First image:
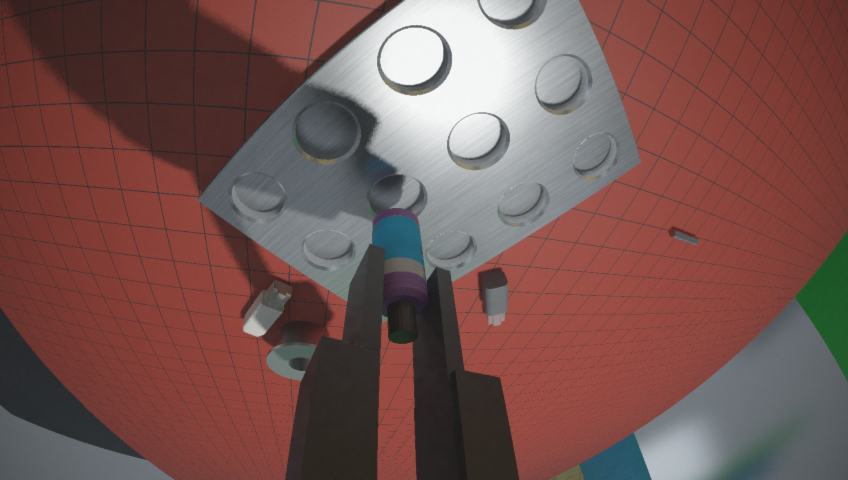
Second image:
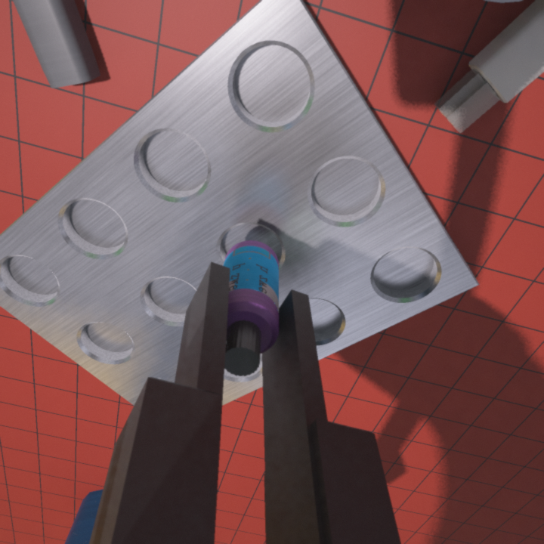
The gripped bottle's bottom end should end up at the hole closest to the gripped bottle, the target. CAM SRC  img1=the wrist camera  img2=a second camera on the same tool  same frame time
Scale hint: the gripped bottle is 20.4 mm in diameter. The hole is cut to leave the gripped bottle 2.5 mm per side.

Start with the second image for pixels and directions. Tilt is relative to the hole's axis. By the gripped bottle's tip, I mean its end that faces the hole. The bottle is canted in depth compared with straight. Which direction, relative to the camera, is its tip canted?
Away from the camera
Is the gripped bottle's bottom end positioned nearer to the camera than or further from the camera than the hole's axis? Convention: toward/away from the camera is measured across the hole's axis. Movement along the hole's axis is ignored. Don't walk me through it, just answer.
nearer
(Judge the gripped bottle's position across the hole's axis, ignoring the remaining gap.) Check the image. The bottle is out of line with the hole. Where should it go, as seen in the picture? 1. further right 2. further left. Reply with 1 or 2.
2
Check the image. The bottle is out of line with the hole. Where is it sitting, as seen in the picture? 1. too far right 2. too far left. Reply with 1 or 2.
1
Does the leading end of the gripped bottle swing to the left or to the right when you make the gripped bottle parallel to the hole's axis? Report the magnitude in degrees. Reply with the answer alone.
right, 2°
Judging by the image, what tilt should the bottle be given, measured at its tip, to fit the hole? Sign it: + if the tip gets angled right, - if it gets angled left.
2°
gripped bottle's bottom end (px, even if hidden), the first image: (395, 222)
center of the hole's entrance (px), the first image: (396, 200)
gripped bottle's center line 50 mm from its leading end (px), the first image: (402, 322)
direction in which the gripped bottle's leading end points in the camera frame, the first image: [-0.09, -0.74, 0.67]
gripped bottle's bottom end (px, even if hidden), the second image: (251, 262)
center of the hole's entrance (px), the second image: (250, 253)
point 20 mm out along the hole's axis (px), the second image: (244, 282)
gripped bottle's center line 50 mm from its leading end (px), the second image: (242, 347)
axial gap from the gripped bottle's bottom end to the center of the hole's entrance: 11.6 mm
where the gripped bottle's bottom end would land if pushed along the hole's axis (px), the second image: (254, 246)
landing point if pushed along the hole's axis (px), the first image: (393, 206)
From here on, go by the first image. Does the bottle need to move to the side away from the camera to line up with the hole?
No
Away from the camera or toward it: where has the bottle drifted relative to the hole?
Away from it
